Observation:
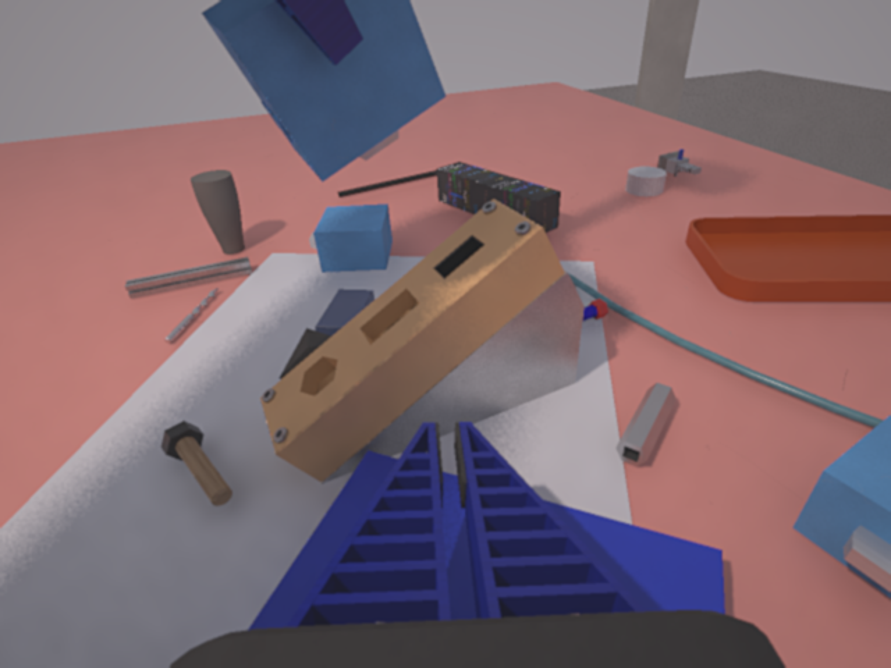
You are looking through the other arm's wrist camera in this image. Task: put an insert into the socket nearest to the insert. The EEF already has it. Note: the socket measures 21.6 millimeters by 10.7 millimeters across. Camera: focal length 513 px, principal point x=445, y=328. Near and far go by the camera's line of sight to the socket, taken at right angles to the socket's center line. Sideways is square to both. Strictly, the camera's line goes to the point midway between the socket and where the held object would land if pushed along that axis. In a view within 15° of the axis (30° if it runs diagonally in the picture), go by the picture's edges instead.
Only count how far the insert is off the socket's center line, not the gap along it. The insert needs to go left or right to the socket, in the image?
Right

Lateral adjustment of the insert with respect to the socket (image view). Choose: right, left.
Right

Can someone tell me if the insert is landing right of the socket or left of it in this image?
It's landing left of it.

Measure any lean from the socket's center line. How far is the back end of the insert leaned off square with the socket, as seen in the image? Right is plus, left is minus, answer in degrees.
6°

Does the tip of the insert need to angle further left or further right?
Further right

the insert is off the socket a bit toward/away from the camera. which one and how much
away, 6.3 mm

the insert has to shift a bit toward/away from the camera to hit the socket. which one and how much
toward, 6.3 mm

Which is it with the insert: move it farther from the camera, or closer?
Move it closer to the camera, 6.3 mm.

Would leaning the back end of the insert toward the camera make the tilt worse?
Yes

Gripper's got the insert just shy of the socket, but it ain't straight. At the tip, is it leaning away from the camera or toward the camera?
Away

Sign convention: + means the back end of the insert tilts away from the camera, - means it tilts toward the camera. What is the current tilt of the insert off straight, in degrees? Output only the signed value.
-7
